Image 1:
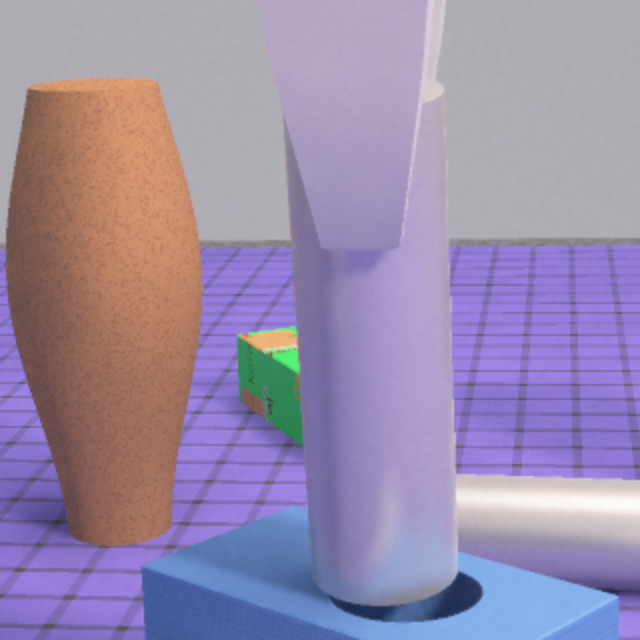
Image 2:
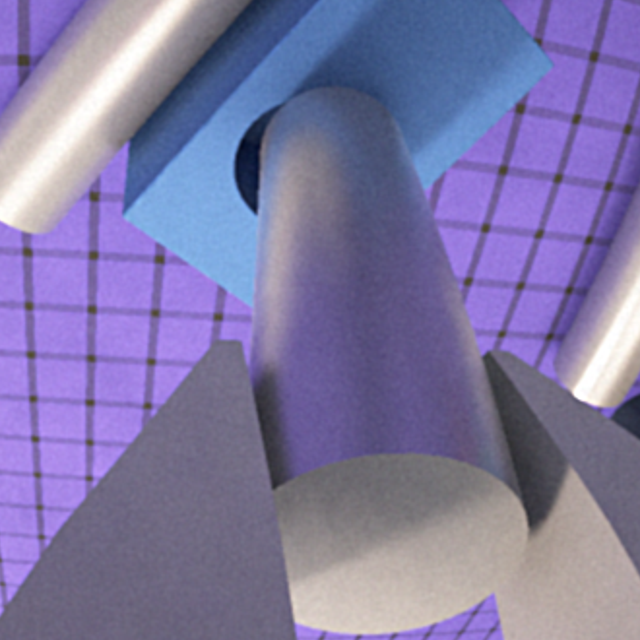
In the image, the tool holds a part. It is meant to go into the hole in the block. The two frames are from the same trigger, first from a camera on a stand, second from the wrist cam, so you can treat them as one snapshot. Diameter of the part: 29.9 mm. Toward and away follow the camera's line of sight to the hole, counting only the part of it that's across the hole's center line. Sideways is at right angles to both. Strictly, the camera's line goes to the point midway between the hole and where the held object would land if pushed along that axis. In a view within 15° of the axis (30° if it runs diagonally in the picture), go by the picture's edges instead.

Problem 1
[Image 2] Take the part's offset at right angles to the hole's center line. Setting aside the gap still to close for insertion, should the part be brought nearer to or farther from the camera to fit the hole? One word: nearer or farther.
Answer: farther
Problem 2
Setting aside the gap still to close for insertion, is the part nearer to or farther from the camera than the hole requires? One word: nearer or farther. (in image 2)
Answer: nearer
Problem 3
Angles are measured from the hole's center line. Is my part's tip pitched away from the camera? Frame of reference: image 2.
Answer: Yes.
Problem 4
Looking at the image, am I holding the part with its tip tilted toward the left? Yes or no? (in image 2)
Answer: No
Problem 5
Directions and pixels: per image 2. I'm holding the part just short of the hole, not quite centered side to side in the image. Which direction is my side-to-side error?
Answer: Rightward.
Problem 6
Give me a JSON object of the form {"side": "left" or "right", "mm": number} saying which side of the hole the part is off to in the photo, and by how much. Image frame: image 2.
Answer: {"side": "right", "mm": 6.2}
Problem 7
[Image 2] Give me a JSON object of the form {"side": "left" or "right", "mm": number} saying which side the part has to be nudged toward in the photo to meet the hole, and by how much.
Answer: {"side": "left", "mm": 6.2}
